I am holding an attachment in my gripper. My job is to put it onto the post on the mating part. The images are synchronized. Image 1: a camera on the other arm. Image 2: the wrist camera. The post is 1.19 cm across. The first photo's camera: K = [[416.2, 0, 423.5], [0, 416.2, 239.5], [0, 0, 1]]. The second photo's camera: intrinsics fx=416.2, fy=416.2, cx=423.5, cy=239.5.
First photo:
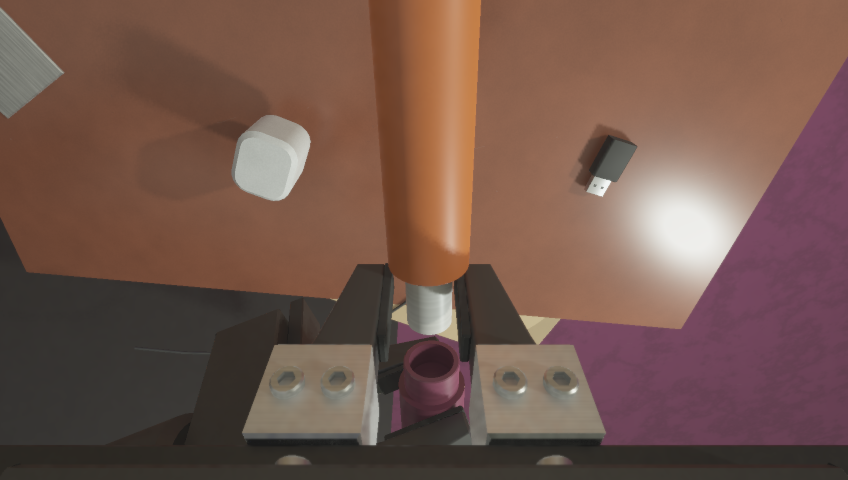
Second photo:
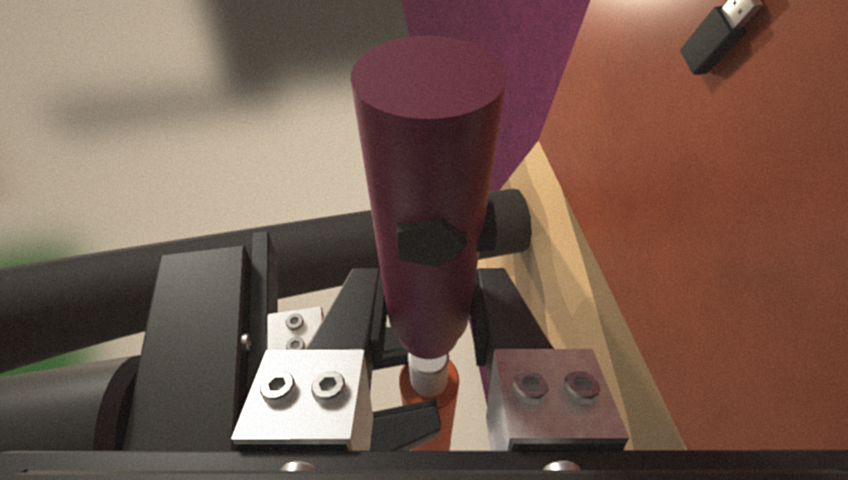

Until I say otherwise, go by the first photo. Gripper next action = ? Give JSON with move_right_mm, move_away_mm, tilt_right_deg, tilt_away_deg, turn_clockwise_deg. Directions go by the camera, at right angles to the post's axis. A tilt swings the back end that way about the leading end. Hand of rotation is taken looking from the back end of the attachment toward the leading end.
{"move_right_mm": -0.4, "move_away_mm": -0.1, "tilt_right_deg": 0, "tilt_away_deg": 0, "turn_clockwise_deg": 0}
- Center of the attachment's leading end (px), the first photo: [431, 360]
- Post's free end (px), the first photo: [429, 321]
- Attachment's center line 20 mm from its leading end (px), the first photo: [431, 405]
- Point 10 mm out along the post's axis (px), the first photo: [429, 348]
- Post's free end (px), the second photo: [428, 355]
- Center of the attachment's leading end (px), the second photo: [428, 330]
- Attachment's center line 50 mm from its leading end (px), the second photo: [428, 194]
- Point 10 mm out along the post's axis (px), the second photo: [428, 340]
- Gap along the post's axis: 14.8 mm
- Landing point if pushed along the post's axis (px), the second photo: [428, 353]
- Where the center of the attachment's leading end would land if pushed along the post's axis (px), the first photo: [430, 321]
